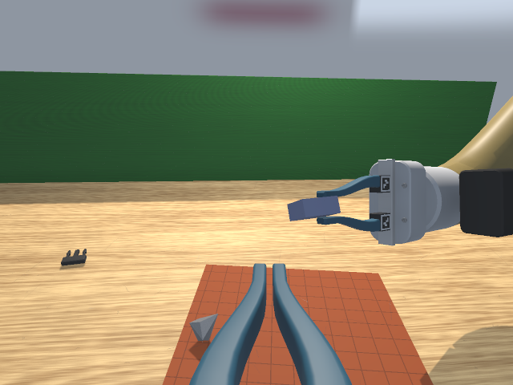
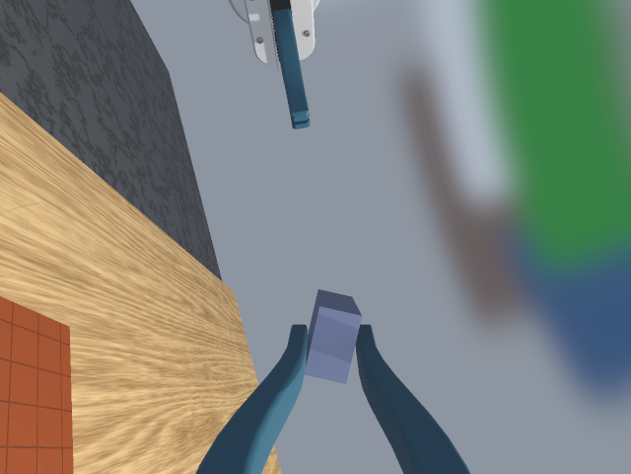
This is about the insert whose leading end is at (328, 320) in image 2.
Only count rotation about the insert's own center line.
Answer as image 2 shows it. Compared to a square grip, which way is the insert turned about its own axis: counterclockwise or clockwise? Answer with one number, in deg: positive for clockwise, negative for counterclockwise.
13
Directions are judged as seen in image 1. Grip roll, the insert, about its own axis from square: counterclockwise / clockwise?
Counterclockwise
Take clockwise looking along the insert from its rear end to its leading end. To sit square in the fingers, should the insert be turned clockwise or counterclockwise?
Counterclockwise
